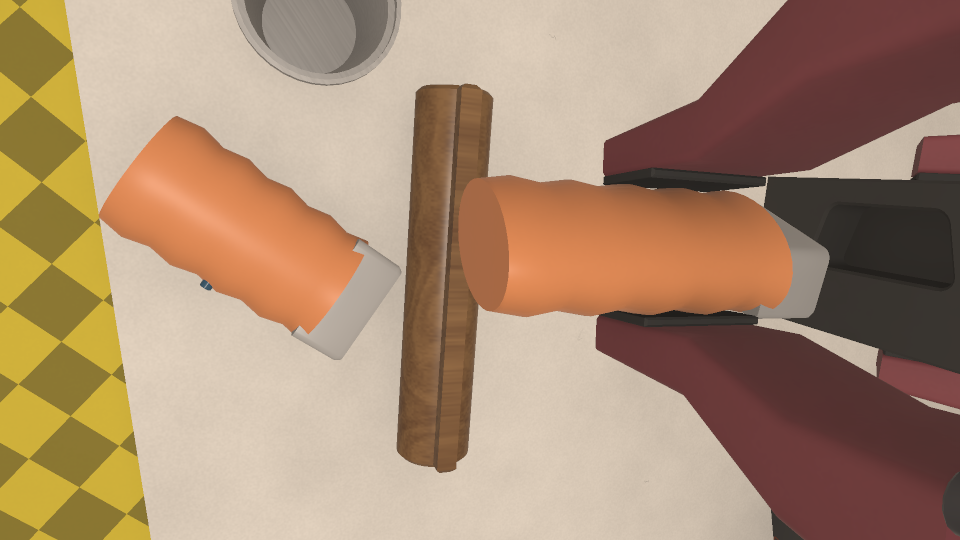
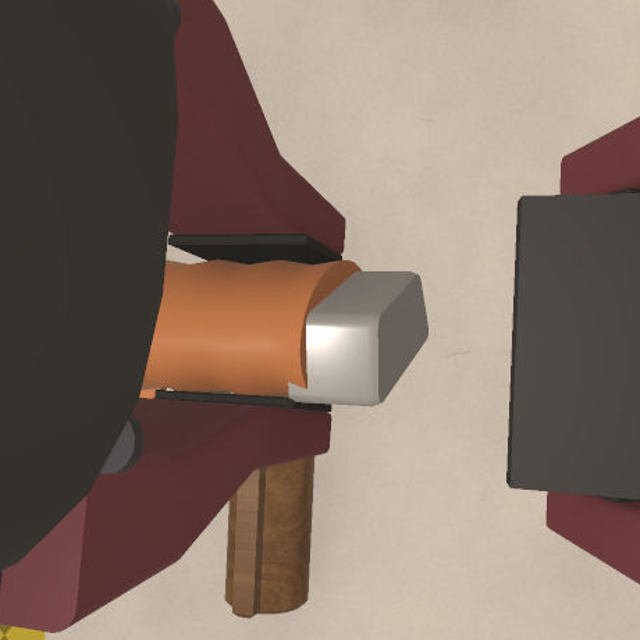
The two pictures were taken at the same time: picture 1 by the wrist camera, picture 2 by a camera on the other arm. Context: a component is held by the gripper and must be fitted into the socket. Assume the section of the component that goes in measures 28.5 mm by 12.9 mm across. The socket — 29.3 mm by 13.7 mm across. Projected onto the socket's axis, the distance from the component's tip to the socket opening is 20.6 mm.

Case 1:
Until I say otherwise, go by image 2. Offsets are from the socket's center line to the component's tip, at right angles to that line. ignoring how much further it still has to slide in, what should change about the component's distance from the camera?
make it closer

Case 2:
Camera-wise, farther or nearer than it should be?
Farther

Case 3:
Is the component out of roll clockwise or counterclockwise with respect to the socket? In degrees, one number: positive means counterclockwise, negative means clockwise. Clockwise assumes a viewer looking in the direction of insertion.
-22

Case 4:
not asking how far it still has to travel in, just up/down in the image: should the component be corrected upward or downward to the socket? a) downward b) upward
b

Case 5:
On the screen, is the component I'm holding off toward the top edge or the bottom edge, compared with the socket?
bottom
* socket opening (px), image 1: [876, 241]
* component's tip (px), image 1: [774, 251]
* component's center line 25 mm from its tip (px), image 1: [668, 248]
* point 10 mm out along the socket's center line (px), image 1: [839, 240]
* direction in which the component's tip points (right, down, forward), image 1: [0.95, 0.01, 0.32]
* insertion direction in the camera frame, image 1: [0.95, 0.01, 0.32]
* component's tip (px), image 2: [403, 331]
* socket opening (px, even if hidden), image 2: [536, 312]
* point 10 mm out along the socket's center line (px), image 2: [465, 310]
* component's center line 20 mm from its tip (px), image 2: [284, 327]
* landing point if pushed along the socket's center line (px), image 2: [539, 335]
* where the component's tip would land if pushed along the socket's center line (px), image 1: [851, 253]
